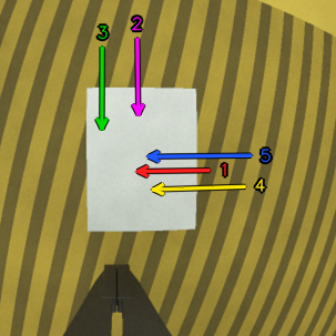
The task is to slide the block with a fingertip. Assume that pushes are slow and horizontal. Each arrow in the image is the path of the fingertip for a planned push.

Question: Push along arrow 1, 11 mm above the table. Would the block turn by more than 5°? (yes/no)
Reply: yes
